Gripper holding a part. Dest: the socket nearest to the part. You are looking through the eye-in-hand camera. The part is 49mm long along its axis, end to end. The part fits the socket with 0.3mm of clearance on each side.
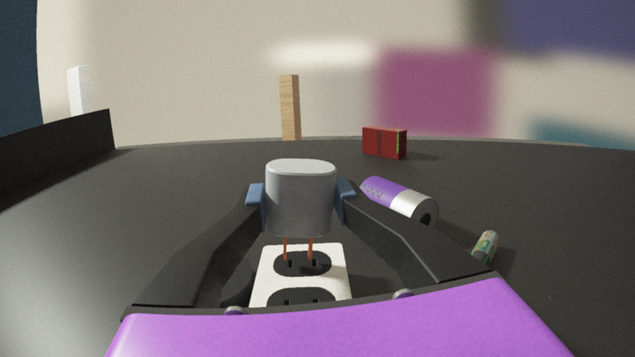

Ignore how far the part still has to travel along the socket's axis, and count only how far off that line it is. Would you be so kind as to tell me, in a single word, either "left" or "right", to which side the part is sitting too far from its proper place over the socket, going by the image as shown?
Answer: left
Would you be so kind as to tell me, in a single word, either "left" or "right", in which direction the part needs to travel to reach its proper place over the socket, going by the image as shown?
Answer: right
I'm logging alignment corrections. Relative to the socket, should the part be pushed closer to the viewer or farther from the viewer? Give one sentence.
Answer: It should be pushed farther from the viewer.
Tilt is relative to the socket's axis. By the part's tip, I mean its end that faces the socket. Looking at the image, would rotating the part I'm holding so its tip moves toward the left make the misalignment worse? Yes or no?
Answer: Yes
